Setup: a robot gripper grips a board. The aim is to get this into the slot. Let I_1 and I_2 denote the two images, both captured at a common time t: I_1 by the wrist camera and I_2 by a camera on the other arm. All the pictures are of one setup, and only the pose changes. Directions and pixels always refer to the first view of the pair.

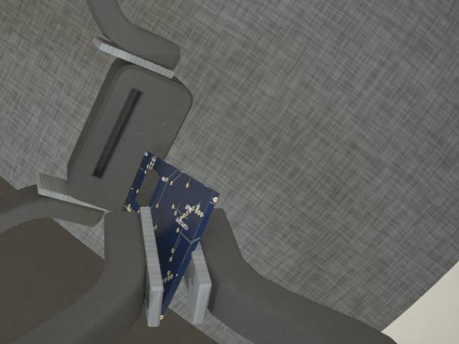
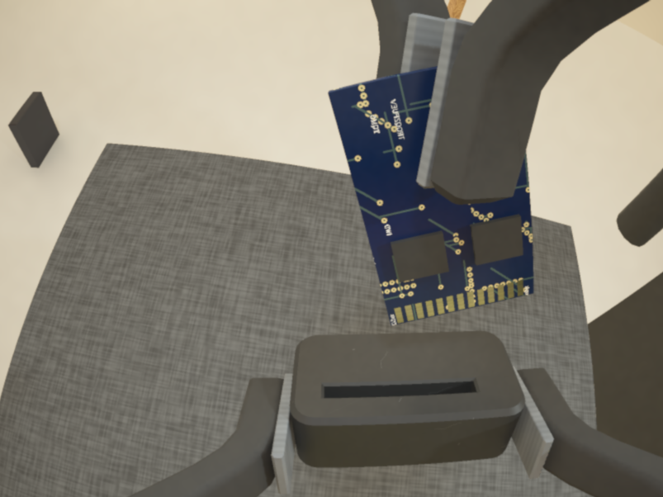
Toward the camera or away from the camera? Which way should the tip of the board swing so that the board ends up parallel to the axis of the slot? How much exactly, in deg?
10.1 degrees toward
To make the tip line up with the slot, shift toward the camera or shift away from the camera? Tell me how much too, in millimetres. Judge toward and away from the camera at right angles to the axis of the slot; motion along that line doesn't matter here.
14.2 mm toward
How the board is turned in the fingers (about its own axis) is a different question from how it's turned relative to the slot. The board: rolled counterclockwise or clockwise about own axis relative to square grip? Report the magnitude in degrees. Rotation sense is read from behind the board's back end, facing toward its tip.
23.3 degrees clockwise

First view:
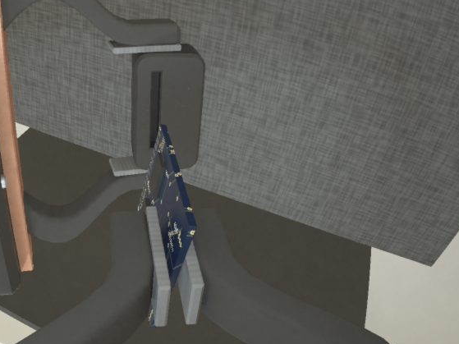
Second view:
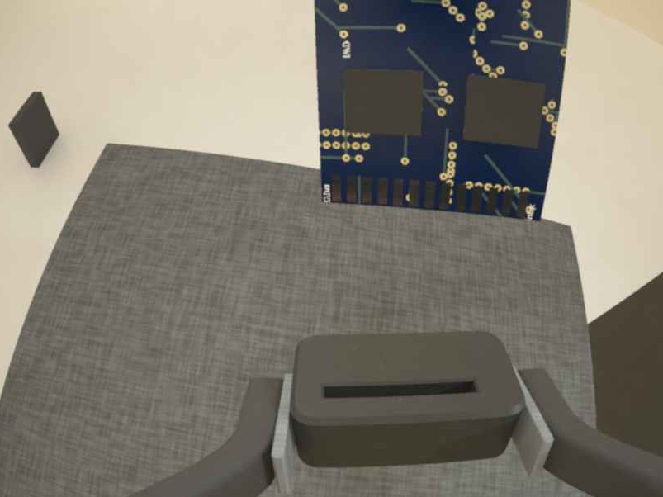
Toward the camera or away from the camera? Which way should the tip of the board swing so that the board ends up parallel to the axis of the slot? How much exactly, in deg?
0.4 degrees toward
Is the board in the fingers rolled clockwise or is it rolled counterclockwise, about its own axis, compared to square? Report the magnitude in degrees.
11.7 degrees clockwise
